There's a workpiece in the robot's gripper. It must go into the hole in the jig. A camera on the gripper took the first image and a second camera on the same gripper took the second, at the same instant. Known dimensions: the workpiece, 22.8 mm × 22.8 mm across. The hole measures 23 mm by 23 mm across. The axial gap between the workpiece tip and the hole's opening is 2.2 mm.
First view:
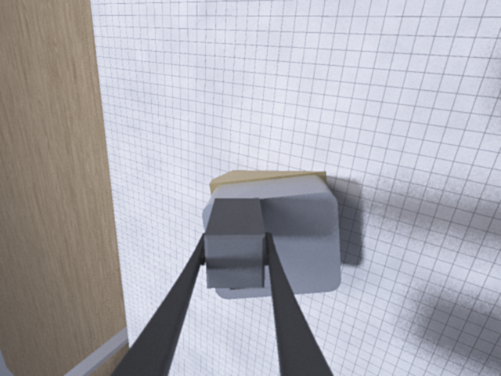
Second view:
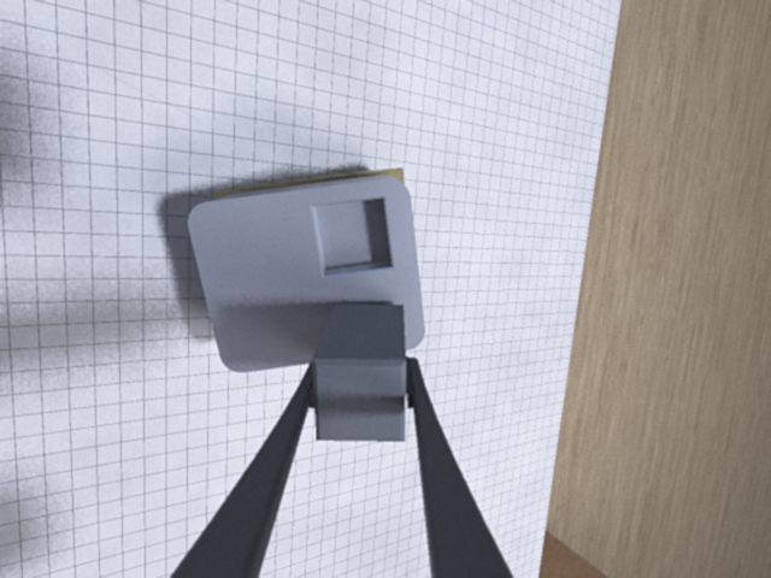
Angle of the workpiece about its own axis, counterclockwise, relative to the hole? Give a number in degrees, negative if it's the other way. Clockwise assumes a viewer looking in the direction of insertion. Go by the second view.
-7.1

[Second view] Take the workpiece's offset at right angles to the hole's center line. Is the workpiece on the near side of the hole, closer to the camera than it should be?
No

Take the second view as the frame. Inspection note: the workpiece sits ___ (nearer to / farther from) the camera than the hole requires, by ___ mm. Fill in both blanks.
Farther from, 33 mm

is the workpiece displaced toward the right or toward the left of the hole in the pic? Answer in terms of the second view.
toward the right
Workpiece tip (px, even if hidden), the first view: [237, 217]
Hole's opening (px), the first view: [247, 271]
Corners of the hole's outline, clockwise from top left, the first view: [224, 254], [265, 251], [270, 287], [230, 290]
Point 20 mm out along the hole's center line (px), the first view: [245, 293]
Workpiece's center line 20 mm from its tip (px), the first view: [236, 234]
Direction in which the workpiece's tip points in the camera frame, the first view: [-0.02, -0.28, 0.96]
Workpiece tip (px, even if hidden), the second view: [369, 335]
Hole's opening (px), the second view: [353, 238]
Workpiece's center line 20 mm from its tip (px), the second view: [366, 359]
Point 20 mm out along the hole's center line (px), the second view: [352, 249]
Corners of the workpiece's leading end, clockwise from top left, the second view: [339, 306], [399, 306], [399, 362], [341, 362]
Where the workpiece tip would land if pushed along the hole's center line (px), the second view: [369, 332]
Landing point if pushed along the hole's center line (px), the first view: [237, 216]

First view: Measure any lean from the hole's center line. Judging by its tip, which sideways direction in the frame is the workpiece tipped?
Left

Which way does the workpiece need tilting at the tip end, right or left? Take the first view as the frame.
Right
